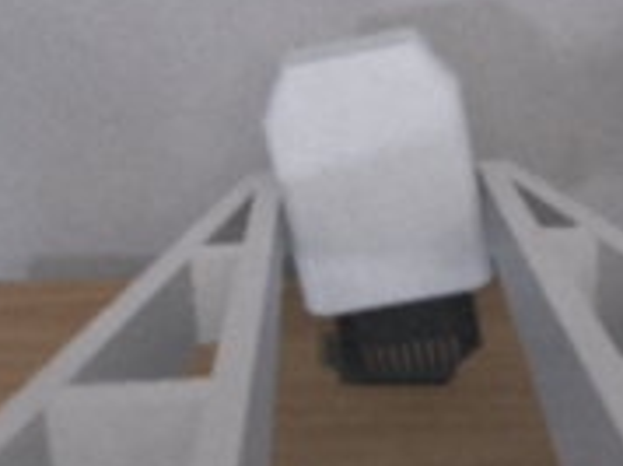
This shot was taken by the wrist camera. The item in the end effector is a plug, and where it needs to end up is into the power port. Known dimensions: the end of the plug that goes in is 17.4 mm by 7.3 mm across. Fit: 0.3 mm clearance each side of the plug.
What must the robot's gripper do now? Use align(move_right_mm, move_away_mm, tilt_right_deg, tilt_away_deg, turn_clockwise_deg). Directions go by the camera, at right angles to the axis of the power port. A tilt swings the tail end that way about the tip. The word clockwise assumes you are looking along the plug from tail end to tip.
align(-2.6, 2.9, 11, -14, 2)
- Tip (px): [414, 354]
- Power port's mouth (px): [393, 357]
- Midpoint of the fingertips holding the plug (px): [379, 186]
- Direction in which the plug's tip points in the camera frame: [0.20, 0.92, 0.34]
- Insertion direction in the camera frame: [0.02, 0.82, 0.57]
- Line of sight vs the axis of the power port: 44 degrees
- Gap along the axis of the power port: 0.0035 m
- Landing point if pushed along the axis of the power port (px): [413, 374]
